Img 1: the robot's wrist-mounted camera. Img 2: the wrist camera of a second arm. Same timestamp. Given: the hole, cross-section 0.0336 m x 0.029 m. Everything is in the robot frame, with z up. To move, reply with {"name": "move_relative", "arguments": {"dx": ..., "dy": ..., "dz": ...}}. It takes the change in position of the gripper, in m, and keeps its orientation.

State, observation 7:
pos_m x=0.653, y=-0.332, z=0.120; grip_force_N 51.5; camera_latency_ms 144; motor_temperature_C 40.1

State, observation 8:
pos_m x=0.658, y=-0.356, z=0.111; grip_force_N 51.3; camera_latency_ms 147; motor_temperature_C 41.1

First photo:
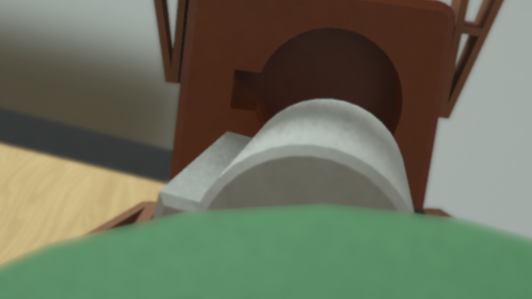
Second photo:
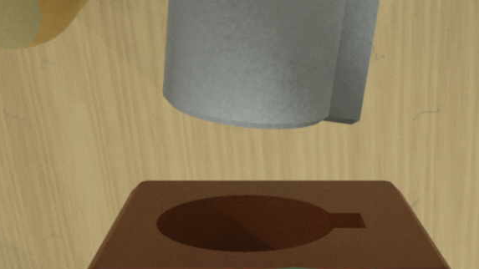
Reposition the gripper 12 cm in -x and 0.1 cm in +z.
{"name": "move_relative", "arguments": {"dx": -0.120, "dy": 0.000, "dz": 0.001}}
